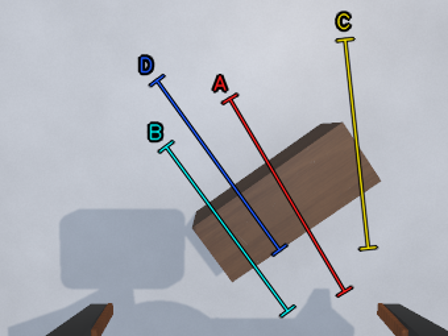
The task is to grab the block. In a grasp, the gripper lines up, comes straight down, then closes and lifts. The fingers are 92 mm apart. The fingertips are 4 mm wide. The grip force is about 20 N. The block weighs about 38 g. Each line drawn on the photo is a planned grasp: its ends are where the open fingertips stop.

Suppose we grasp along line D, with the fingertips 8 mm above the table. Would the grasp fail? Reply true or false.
false
